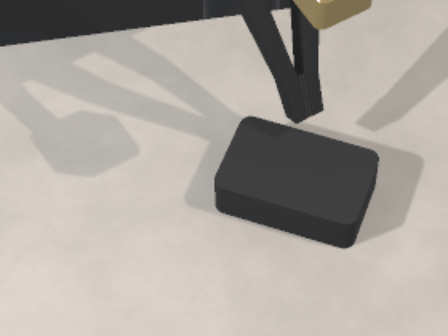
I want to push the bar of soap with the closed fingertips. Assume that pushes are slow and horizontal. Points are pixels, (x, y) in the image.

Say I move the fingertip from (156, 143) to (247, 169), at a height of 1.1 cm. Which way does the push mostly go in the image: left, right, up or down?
right

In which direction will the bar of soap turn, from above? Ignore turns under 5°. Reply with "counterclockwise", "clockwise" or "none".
none
